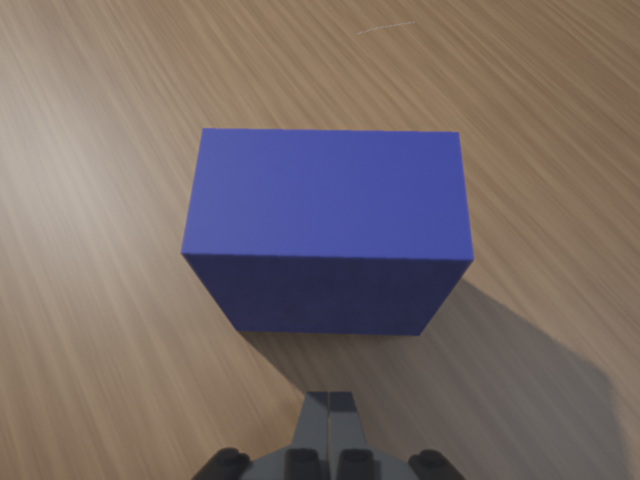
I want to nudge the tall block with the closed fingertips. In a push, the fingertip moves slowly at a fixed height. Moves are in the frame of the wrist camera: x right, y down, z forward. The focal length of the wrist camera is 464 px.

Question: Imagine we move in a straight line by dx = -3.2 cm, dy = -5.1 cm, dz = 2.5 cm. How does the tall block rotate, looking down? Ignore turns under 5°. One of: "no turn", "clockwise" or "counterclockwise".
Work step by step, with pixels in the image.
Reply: The push goes from [329, 426] to [234, 246].
In the image, it goes mostly up.
The center of mass is at [328, 248]. Projected to the push's height, it's at [328, 276].
The push's line passes left of the center of mass.
Pushing up, left of the center of mass, turns it clockwise.
Answer: clockwise

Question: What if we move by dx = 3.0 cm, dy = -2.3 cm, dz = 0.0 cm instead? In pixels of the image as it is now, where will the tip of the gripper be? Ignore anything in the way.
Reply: [434, 346]

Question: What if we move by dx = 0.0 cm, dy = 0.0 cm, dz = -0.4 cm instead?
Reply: [329, 433]
